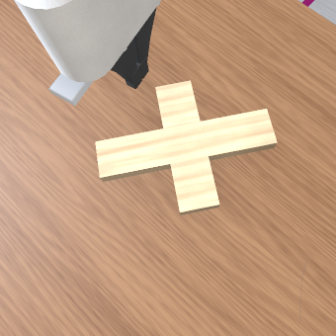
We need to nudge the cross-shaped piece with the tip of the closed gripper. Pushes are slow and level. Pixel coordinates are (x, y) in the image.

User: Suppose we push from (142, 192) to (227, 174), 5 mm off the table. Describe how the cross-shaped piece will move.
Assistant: It slides, and turns counterclockwise by about 40° (seen from above).
